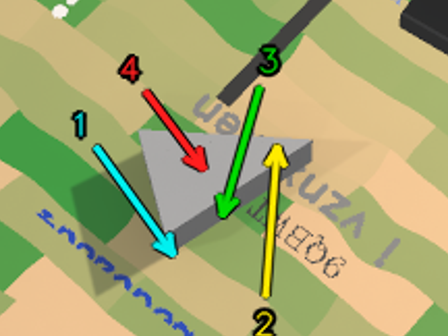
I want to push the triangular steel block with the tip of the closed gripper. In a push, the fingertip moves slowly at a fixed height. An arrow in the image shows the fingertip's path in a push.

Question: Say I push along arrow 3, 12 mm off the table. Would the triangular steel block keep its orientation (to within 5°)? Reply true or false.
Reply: false
